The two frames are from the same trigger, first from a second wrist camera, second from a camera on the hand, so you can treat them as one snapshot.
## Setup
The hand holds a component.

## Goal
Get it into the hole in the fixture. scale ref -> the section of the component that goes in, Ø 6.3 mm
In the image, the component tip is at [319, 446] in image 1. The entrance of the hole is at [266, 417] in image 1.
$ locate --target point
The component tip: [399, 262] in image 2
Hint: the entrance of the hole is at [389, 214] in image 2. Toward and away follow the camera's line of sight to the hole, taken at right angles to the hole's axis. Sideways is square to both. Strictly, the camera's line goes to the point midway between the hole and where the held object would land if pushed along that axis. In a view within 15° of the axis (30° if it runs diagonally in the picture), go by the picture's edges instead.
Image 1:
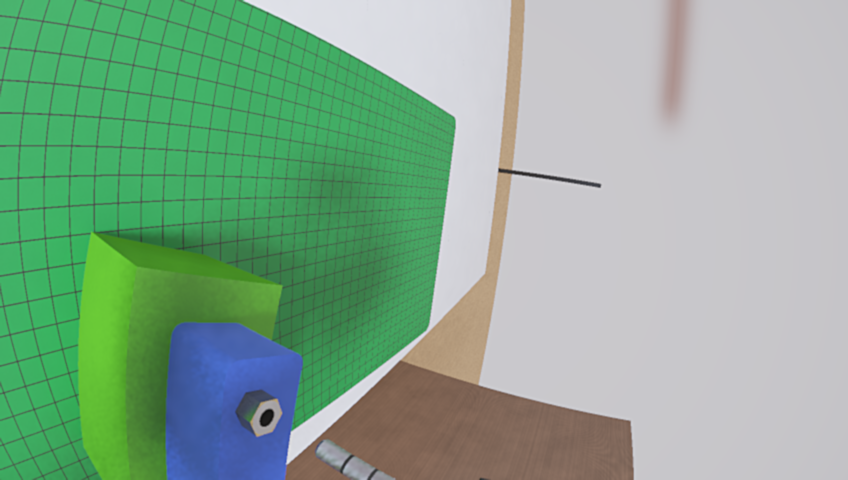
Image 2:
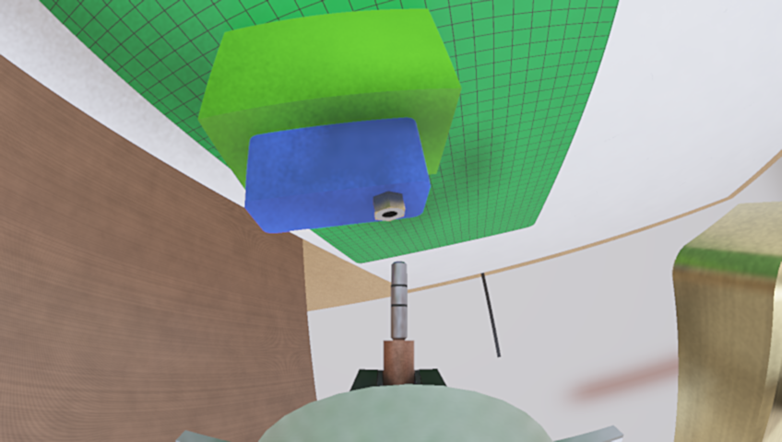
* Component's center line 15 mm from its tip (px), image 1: [365, 475]
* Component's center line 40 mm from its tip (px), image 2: [398, 366]
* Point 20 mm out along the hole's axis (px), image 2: [397, 261]
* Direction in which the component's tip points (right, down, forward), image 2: [0.01, -0.94, 0.35]
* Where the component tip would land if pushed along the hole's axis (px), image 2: [391, 214]
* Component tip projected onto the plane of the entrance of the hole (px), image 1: [267, 415]

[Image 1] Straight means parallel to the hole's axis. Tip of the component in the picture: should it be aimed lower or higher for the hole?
lower

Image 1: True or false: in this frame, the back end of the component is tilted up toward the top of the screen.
False

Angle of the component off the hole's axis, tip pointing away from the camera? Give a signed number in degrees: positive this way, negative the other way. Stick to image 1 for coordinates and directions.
-7

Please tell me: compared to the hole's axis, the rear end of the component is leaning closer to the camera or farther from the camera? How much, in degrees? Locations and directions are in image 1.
Farther, 7 degrees
